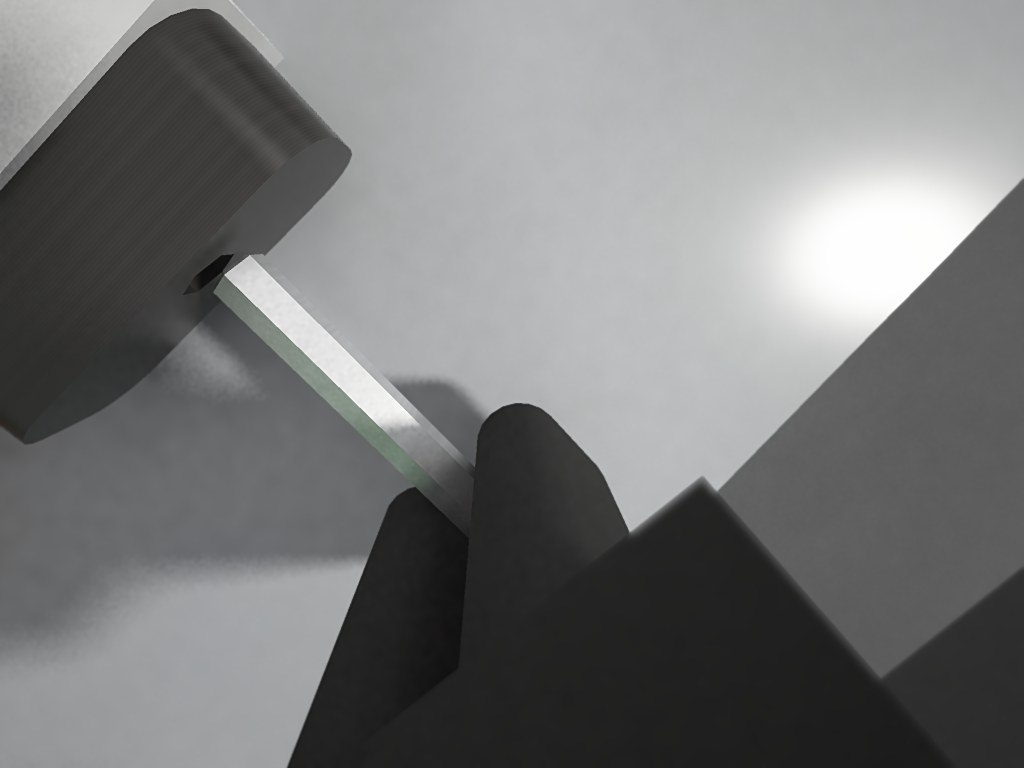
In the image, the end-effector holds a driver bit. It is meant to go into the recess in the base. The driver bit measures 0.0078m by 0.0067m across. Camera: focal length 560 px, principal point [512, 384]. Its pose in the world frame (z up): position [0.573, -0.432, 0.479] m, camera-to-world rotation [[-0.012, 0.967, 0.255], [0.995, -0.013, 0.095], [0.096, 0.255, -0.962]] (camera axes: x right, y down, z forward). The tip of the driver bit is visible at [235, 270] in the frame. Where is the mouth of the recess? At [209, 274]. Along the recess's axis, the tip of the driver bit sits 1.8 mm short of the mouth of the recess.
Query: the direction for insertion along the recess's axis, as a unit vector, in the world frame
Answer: [-0.73, -0.69, 0.00]

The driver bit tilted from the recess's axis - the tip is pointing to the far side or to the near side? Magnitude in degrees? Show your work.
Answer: Tip at [235, 270]
30 mm back along its center line: [403, 435]
If it were straight, that would be at [406, 429]
The difference has a component of 1.4 px to the near side
At about 1.29 px/mm, that's 1.4 / 1.29 = 1.1 mm
Its back end leans asin(1.1 / 30) = 2° that way, so its tip points to the far side
=> 2° to the far side

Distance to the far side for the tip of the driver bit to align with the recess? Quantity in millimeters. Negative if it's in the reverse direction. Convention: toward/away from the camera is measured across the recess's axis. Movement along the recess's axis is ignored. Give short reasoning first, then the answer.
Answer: Tip at [235, 270], recess at [209, 274]
Gap along the axis ≈ 1.8 mm
Pushed straight in, it lands at [223, 259]
Its miss has a component of 1.4 px to the near side
Scale that way ≈ 1.95 px/mm
Offset = 1.4 / 1.95 = 0.7 mm
=> 0.7

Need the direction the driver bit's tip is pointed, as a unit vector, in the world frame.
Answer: [-0.74, -0.67, -0.04]

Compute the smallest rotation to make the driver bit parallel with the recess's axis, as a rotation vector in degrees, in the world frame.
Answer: [-2, 2, 1]

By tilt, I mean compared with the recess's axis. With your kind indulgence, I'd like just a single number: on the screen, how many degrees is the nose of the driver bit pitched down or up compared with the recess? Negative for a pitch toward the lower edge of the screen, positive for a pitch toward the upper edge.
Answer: +2°

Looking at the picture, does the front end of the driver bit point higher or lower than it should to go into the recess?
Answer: higher

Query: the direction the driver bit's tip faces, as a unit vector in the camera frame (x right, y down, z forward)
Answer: [-0.67, -0.72, -0.21]
